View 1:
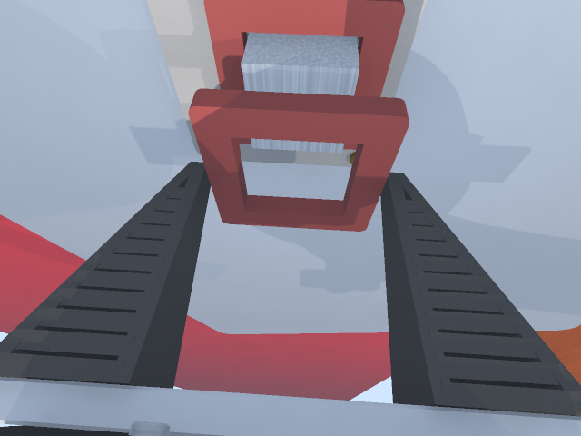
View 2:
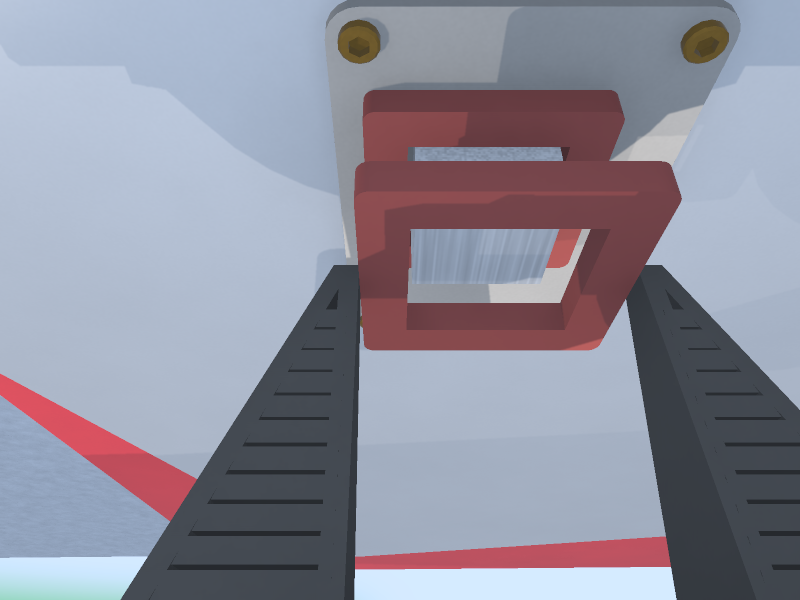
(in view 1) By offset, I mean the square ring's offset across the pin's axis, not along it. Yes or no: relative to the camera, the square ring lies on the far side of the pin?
Yes
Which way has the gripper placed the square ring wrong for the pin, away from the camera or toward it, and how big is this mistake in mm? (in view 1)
Away from the camera, 8.8 mm.
